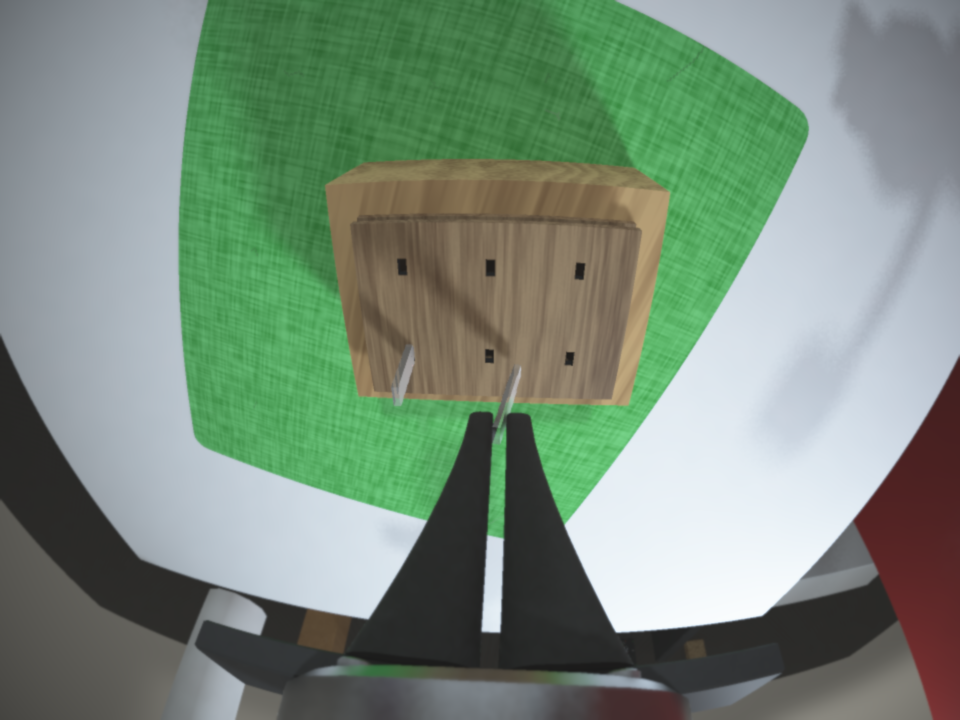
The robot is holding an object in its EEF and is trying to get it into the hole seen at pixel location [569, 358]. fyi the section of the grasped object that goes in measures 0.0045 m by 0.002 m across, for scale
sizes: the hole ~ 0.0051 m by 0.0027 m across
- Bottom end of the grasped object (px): [517, 370]
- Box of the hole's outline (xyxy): [564, 351, 574, 365]
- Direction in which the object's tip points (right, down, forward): [0.26, -0.60, 0.76]
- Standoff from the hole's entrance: 3 mm
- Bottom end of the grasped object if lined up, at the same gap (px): [570, 364]
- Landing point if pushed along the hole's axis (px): [517, 364]
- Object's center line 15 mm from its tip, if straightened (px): [518, 401]
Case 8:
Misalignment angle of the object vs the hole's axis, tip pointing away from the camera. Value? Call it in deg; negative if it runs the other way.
-2.3
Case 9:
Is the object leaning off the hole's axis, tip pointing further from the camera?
No
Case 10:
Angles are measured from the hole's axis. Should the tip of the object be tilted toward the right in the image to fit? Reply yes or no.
no
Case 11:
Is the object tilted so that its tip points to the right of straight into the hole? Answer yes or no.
yes
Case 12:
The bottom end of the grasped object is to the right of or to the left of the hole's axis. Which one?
Left
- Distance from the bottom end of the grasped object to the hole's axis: 16 mm
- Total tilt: 12.6°
